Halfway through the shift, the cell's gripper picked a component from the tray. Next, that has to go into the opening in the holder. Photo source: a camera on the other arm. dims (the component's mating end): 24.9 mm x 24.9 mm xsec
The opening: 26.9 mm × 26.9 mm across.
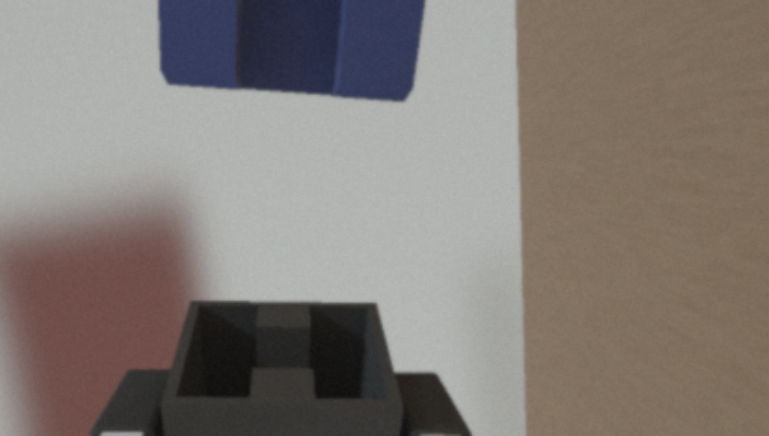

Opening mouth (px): (283,346)
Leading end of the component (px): (286,91)
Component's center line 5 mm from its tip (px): (289,40)
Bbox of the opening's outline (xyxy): [176, 304, 386, 399]
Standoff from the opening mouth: 31.8 mm
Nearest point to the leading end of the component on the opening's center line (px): (285,95)
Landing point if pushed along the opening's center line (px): (284,337)

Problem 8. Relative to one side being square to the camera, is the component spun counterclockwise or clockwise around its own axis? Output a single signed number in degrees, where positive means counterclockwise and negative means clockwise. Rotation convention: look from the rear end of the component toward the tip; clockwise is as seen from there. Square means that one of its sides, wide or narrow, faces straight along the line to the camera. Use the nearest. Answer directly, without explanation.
+0.2

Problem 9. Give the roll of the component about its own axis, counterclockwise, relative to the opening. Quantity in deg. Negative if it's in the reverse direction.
0.0

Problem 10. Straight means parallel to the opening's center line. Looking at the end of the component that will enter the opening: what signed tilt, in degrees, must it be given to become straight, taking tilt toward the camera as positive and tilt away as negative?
-7.6°

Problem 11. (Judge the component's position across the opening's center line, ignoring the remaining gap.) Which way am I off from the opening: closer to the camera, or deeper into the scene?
Deeper into the scene.
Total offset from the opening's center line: 2.7 mm
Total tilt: 8.1 degrees
